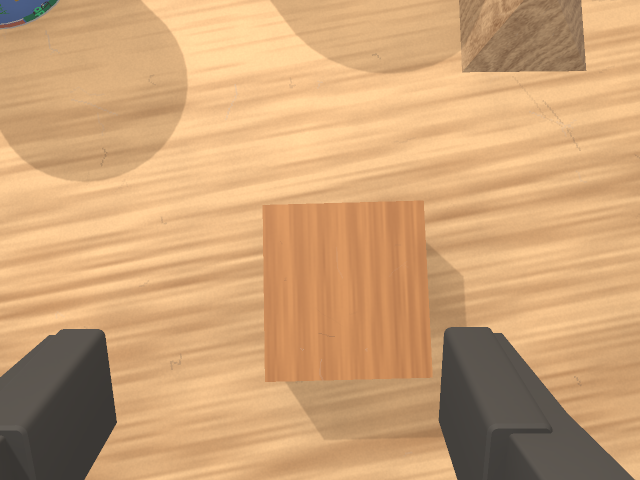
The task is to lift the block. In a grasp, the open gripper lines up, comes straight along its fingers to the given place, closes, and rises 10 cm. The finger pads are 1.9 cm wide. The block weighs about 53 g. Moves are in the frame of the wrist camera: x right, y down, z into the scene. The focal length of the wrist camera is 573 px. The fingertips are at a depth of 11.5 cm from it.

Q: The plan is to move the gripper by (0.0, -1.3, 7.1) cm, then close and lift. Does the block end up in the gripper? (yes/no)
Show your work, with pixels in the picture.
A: Open fingertips: (192, 286) and (395, 284)
Their height above the table: 1.3 cm
Way in: a finger hits the block at (432, 365).
Answer: no

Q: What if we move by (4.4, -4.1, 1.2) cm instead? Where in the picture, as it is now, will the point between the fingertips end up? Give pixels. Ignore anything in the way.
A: (479, 178)

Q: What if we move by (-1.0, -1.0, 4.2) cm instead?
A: (252, 304)

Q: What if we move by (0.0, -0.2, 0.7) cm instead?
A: (278, 359)

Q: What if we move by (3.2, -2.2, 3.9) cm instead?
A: (407, 261)

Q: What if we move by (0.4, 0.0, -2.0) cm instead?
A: (290, 406)

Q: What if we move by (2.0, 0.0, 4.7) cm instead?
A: (361, 337)

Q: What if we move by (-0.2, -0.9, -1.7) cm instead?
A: (256, 348)
